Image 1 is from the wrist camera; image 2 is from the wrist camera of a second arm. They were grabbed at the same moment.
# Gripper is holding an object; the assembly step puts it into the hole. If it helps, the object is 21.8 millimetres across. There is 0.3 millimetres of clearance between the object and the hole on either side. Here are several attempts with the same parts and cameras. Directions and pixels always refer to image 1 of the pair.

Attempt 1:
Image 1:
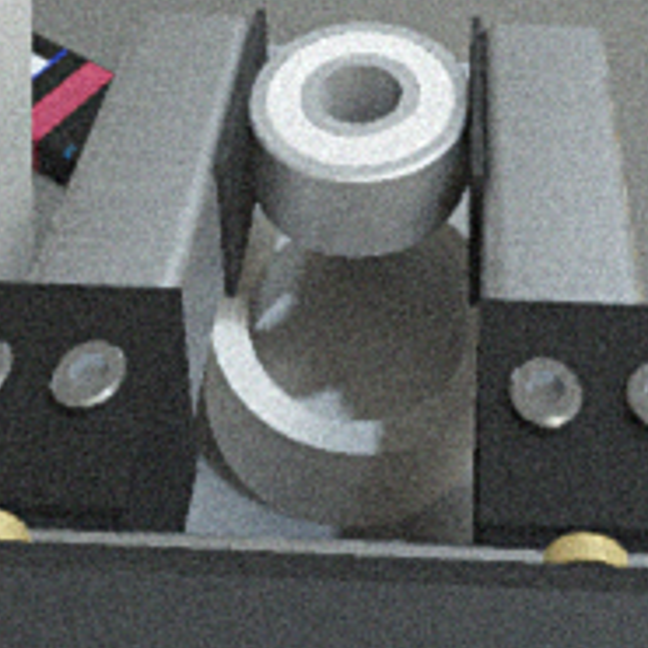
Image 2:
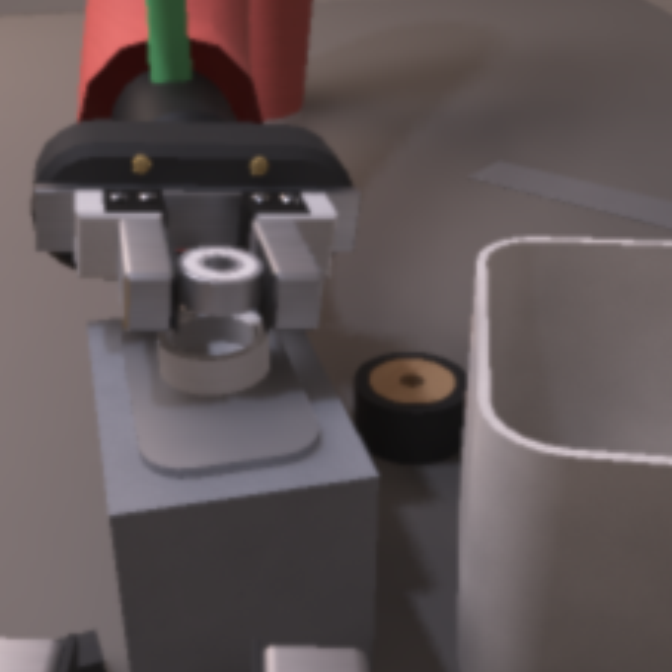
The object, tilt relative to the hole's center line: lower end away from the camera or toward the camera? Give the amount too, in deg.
0°
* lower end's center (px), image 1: [361, 166]
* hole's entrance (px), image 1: [359, 306]
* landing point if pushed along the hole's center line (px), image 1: [349, 260]
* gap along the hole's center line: 13.0 mm

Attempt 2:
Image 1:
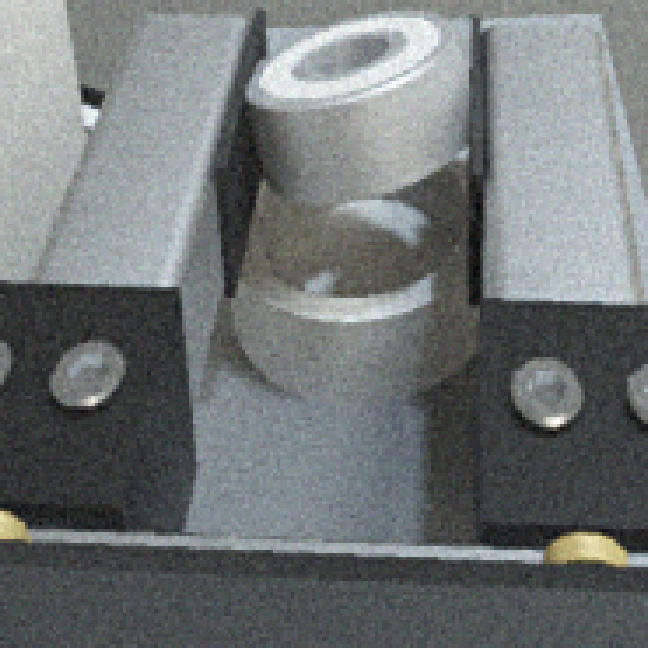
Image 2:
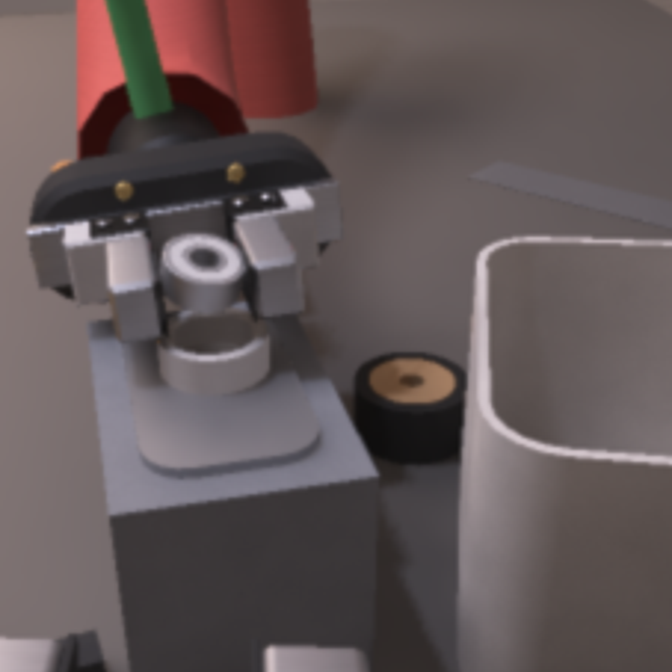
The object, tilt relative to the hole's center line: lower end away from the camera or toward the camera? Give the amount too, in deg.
toward, 15°
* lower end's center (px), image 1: [372, 143]
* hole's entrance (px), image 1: [362, 205]
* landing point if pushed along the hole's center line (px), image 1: [379, 238]
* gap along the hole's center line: 11.7 mm
